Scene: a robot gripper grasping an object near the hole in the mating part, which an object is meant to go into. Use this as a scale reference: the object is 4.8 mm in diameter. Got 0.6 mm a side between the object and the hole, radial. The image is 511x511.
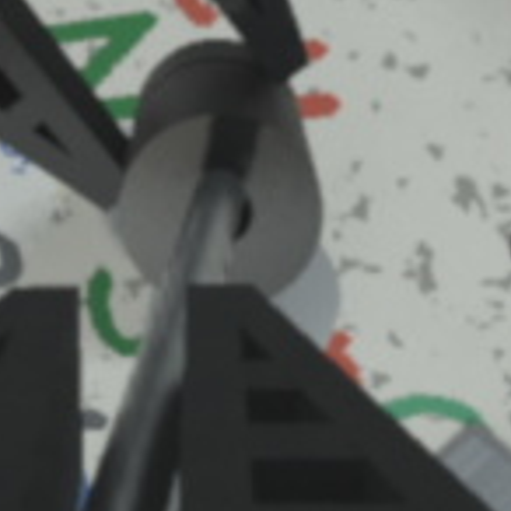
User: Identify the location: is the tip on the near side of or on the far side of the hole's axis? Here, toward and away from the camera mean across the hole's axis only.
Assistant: Near side

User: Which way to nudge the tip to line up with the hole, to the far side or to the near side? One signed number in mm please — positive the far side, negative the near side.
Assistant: 3

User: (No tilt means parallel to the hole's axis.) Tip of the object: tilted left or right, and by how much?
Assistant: Right by 6.9°

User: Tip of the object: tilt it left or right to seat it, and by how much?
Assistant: Left by 6.9°

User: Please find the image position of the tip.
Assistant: (220, 193)

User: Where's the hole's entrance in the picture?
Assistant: (221, 213)

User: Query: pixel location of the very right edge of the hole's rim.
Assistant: (250, 212)

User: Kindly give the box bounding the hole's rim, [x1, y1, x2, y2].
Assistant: [191, 185, 251, 242]

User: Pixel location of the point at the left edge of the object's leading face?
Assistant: (195, 193)

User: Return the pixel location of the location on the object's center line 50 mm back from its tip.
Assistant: (128, 502)

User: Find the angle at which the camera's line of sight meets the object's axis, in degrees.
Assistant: 21.4°

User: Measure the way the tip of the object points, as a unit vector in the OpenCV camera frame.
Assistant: [0.13, -0.16, 0.98]

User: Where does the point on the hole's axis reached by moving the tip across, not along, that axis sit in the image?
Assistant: (221, 227)

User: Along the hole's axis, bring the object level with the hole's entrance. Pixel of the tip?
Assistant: (219, 180)

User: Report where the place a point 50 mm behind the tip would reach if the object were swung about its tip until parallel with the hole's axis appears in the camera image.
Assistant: (232, 491)
